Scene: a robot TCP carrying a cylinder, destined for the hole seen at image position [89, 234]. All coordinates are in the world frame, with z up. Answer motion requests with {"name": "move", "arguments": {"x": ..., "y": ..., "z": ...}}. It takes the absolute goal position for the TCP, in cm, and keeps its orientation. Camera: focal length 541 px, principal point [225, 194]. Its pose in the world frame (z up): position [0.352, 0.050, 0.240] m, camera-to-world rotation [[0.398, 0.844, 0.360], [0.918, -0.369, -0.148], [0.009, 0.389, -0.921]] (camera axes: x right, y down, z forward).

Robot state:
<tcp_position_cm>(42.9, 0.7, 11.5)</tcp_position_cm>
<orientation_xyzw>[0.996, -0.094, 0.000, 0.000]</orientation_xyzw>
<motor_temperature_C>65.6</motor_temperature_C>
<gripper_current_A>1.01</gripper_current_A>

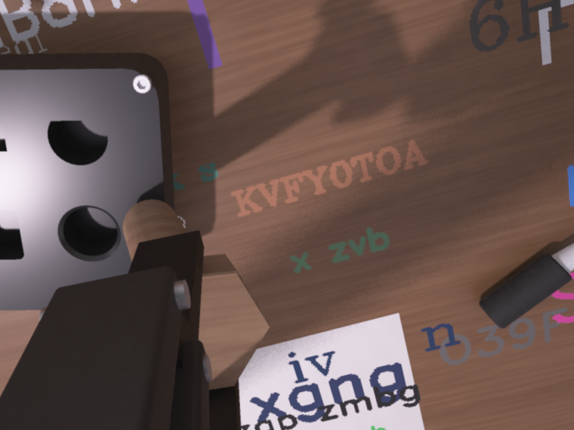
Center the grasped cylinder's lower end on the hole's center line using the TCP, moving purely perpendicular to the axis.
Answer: {"name": "move", "arguments": {"x": 42.5, "y": -2.0, "z": 11.5}}
